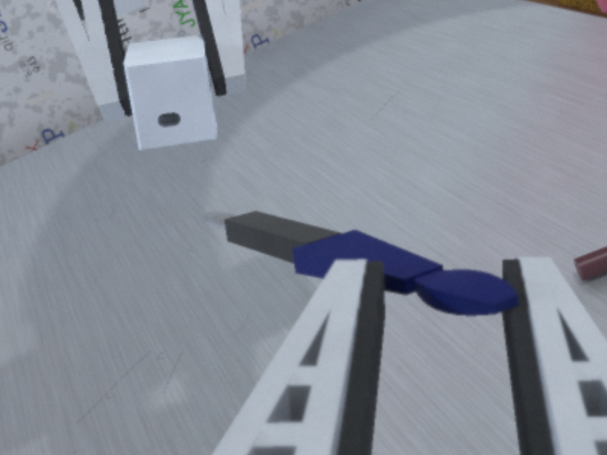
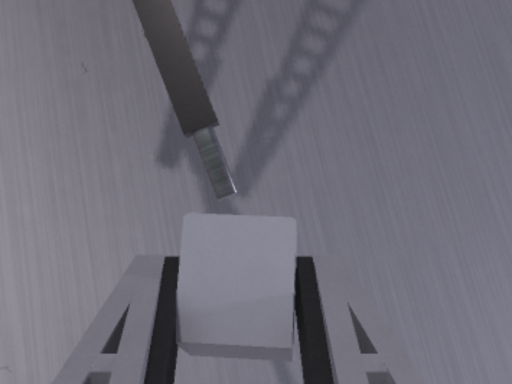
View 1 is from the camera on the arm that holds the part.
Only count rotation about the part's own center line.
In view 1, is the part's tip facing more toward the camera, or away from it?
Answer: Away
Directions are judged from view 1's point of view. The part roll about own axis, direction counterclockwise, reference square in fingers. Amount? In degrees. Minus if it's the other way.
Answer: 7.6
